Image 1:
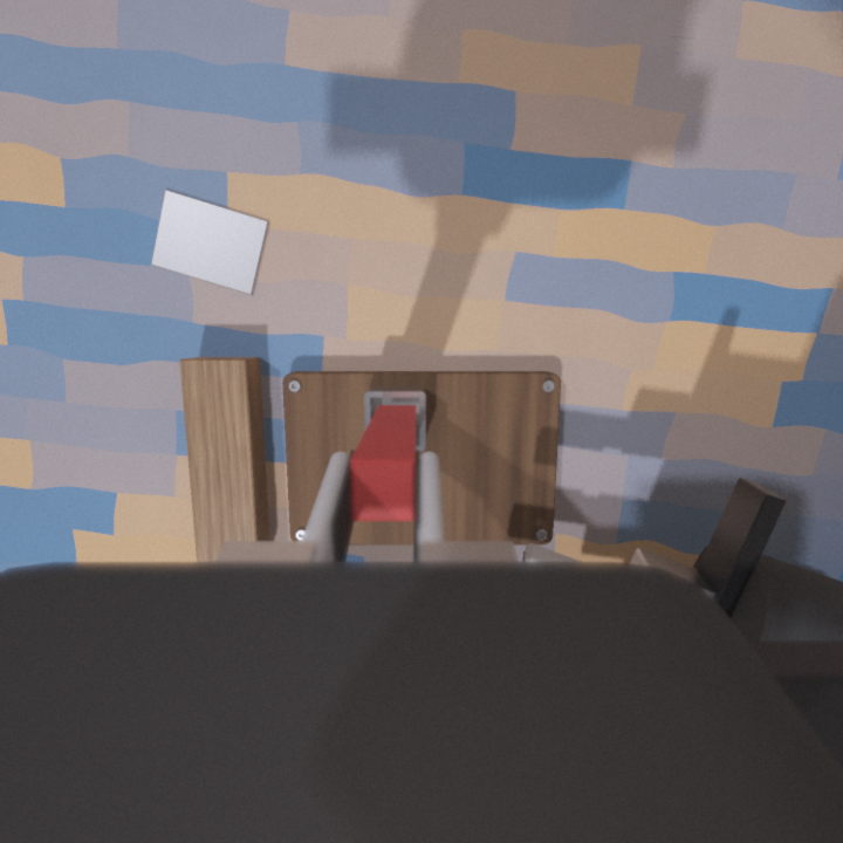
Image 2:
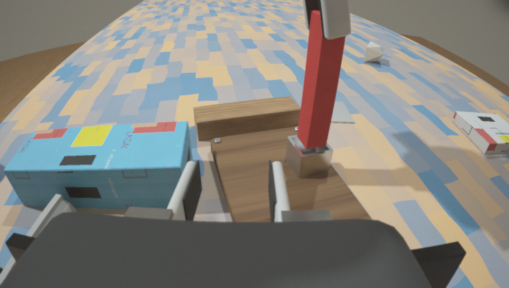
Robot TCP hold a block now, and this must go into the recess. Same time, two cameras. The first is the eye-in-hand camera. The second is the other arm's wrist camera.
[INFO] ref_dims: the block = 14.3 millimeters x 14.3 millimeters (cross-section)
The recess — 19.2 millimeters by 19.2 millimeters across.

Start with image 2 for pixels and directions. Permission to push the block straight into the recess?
Yes. It's lined up and straight, so slide it straight in.
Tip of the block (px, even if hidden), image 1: (397, 423)
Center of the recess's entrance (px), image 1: (395, 421)
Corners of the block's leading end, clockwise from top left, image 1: (380, 406), (414, 406), (414, 439), (381, 439)
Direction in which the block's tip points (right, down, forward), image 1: [-0.01, -0.18, 0.98]
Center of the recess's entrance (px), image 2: (310, 143)
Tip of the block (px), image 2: (311, 142)
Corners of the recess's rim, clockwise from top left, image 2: (291, 137), (316, 133), (329, 149), (303, 154)
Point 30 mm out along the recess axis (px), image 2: (316, 102)
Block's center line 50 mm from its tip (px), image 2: (322, 69)
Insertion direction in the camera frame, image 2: [-0.03, 0.81, 0.58]
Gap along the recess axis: 2.1 mm
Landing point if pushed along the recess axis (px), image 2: (310, 144)
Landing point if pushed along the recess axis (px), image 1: (397, 422)
